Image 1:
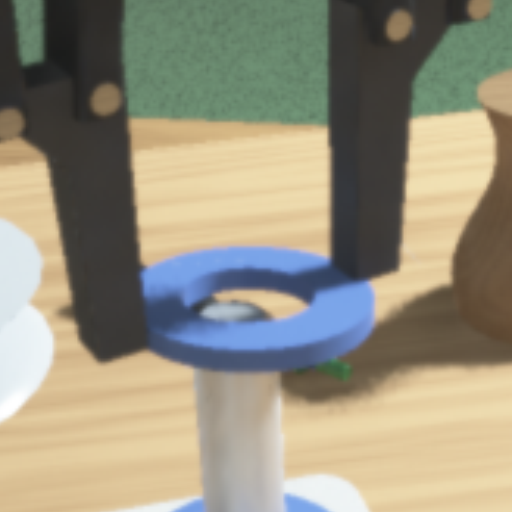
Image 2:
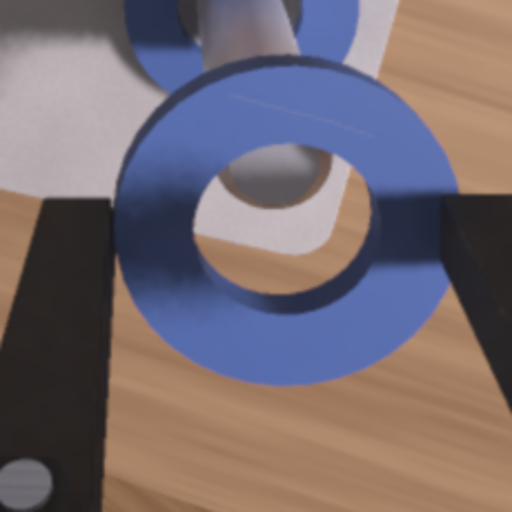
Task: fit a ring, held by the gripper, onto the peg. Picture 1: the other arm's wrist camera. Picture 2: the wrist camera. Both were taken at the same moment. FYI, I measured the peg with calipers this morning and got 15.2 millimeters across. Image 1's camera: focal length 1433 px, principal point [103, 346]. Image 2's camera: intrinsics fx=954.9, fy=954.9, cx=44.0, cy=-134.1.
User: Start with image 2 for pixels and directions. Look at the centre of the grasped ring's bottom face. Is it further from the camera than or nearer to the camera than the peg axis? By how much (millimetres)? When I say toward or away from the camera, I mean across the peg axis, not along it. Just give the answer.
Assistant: further, 5.2 mm
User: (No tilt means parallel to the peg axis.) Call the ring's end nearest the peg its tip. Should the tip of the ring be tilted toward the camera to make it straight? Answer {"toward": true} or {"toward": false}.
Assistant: {"toward": true}
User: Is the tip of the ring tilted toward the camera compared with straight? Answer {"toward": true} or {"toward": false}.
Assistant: {"toward": false}
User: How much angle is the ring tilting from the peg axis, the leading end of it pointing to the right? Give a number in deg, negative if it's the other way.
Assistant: -5
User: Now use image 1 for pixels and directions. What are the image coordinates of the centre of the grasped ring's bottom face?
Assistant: [248, 317]
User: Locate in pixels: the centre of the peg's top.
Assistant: [232, 316]
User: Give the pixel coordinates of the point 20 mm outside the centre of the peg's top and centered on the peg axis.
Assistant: [225, 212]
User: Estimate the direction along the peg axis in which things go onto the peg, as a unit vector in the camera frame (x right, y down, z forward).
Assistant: [0.10, 0.85, 0.52]
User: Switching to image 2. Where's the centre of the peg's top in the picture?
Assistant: [273, 165]
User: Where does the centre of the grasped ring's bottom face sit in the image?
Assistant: [279, 212]
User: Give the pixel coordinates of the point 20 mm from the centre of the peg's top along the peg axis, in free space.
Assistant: [295, 263]
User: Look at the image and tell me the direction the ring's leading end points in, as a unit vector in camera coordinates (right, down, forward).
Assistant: [0.04, -0.16, 0.99]
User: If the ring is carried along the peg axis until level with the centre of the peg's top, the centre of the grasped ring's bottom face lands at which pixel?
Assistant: [277, 202]
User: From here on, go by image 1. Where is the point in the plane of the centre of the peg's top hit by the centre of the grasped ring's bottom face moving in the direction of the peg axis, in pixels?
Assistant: [248, 328]
